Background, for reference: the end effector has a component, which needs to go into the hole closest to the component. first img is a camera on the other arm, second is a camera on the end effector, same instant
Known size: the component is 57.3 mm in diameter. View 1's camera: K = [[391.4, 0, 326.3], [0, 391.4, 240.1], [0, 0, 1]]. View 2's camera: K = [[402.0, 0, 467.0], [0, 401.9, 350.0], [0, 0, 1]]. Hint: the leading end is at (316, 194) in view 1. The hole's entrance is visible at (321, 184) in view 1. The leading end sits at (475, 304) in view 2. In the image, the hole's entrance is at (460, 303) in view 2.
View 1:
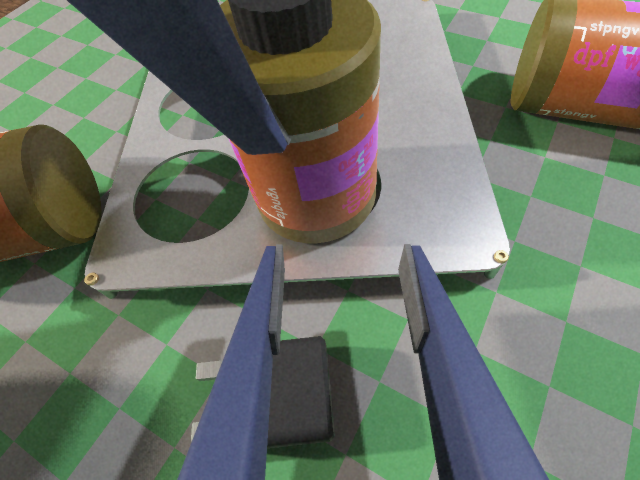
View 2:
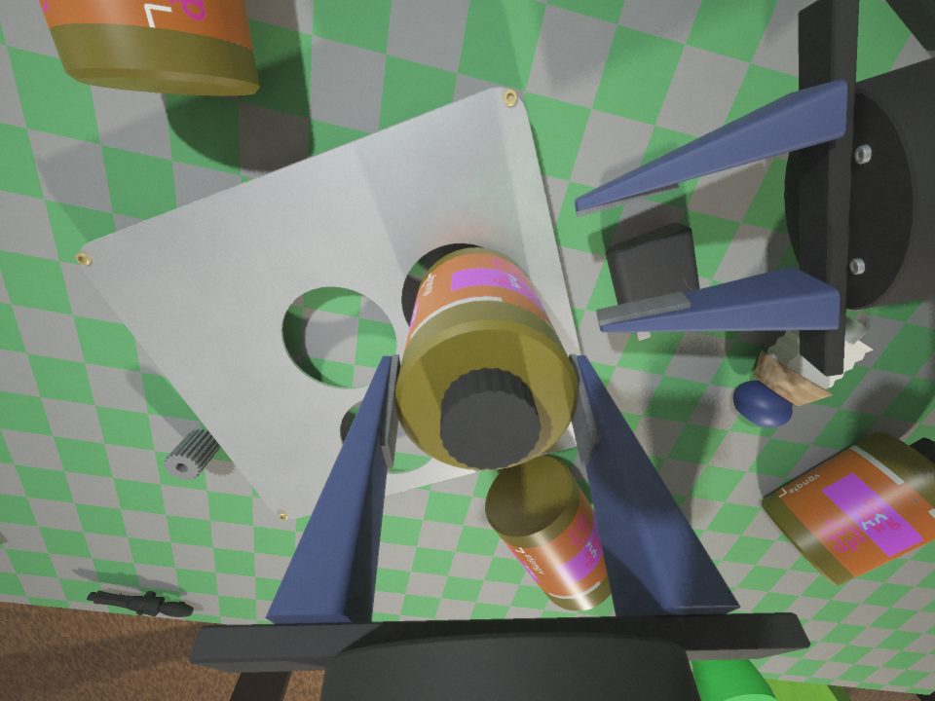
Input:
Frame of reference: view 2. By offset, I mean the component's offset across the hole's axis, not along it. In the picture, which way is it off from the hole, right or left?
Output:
right
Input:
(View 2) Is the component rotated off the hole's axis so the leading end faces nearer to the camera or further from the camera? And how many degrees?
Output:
1.3° nearer
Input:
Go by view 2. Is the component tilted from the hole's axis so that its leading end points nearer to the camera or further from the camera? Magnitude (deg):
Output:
1.3° nearer
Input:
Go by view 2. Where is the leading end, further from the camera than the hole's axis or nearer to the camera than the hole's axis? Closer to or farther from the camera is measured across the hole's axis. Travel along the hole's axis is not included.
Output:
Further
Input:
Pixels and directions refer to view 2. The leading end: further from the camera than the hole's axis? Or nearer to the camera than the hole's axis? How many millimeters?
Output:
0.9 mm further
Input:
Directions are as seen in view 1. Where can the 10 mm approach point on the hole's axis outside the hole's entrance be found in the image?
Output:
(320, 170)
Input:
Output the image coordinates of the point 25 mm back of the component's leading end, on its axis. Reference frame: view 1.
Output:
(309, 159)
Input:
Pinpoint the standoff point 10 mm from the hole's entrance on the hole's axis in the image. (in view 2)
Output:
(460, 310)
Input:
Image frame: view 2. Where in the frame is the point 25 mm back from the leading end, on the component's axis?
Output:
(477, 326)
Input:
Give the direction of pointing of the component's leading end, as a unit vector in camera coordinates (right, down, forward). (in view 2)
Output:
[-0.03, -0.48, 0.88]
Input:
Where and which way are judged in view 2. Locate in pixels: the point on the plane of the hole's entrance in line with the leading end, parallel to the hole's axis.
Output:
(475, 304)
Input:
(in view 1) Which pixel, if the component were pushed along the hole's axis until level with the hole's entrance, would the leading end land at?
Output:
(316, 195)
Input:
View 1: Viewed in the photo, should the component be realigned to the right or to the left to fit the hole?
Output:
Right
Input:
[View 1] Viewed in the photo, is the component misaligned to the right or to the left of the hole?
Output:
Left
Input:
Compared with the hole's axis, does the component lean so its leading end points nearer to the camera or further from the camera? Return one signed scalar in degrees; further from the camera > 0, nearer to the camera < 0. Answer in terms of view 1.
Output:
0.1
